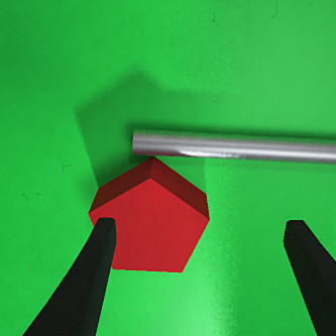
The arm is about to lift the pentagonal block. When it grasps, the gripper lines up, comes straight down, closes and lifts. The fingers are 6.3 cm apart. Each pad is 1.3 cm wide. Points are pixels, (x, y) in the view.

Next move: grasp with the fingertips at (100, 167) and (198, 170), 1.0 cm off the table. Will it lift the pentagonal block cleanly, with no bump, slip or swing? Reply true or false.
false
